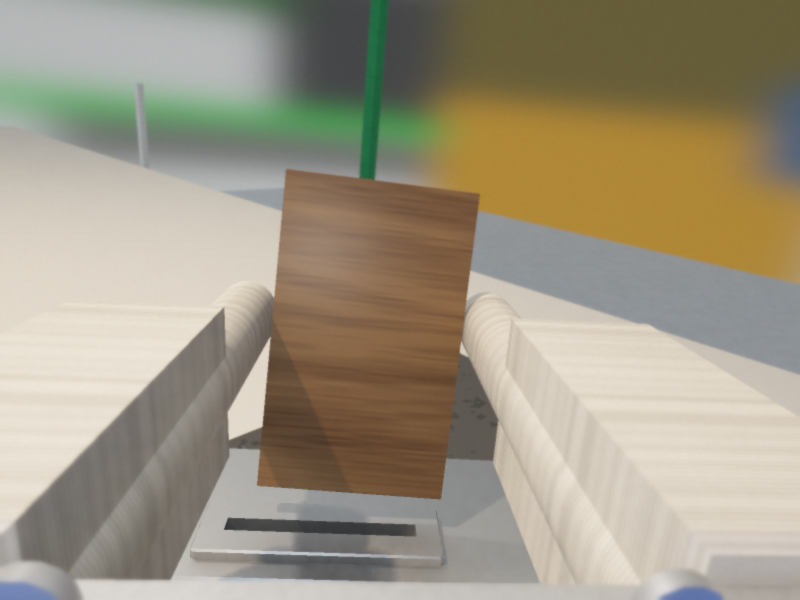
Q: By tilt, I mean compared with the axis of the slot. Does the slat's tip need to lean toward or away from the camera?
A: It needs to lean away from the camera.
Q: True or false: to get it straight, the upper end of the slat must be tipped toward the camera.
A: True
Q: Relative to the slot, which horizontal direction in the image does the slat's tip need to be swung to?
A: Right
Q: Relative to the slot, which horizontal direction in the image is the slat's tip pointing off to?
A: Left
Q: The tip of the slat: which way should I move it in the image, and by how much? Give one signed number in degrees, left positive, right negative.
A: -2°
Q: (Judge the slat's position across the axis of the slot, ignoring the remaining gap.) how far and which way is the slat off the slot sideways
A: 5.6 mm right
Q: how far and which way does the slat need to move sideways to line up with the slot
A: 5.6 mm left
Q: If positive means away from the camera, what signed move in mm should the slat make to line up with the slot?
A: -3.2 mm
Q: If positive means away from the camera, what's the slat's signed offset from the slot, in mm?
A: +3.2 mm
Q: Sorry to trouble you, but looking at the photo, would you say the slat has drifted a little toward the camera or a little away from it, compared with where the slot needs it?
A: away
